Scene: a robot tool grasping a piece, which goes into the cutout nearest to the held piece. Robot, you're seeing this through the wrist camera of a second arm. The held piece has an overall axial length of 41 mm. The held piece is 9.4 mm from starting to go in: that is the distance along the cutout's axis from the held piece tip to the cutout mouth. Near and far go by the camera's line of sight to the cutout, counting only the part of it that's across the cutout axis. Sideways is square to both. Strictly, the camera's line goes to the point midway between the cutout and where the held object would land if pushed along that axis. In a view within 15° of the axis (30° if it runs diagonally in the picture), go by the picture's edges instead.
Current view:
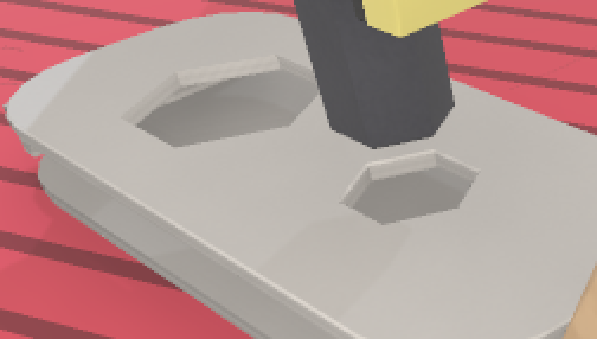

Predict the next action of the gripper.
It's lined up and straight, so guide it straight in.
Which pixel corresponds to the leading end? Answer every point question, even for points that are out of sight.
x=395, y=121
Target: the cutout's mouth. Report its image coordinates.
x=410, y=184
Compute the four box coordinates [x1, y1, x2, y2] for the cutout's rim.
[344, 152, 475, 220]
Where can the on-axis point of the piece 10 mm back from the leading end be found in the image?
x=377, y=47
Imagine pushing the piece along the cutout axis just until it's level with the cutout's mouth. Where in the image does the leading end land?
x=410, y=184
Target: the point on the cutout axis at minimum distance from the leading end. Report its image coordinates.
x=395, y=121
